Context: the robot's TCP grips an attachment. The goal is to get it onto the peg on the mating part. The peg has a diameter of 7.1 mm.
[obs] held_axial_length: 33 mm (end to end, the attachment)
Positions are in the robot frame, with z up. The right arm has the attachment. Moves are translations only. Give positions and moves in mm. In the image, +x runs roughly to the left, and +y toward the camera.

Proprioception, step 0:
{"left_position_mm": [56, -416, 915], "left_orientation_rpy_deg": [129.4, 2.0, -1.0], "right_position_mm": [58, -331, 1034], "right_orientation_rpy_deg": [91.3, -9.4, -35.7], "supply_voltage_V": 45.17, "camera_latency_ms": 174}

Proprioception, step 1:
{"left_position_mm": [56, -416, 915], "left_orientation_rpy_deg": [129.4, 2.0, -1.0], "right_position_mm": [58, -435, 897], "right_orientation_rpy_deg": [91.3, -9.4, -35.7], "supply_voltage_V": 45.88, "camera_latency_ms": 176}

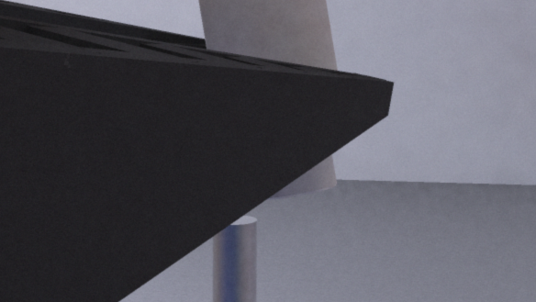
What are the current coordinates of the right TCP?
[58, -435, 897]
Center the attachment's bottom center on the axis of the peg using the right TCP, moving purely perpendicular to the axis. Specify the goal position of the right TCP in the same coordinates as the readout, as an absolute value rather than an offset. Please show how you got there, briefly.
Now at [58, -435, 897]
Move by [9, -12, 0]
x: 58 + 9 = 67
y: -435 - 12 = -447
z: 897 + 0 = 897
Answer: [67, -447, 897]
